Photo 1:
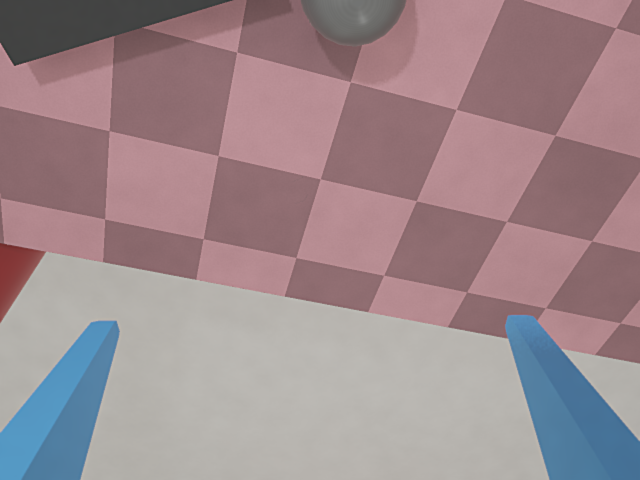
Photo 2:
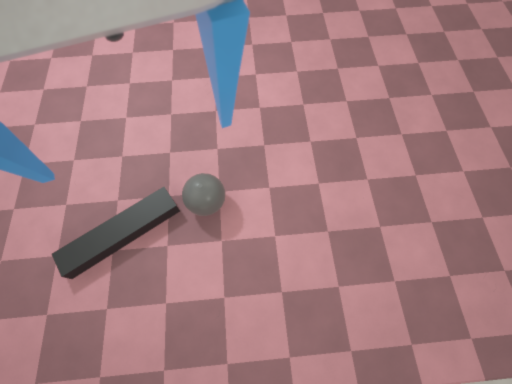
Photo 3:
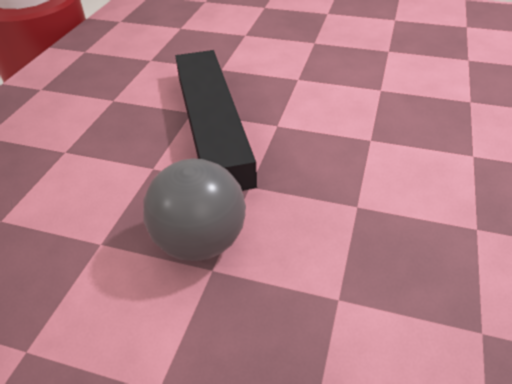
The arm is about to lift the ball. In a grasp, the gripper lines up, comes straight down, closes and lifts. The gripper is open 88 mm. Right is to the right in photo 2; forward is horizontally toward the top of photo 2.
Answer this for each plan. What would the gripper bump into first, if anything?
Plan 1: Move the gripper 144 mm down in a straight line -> Nothing
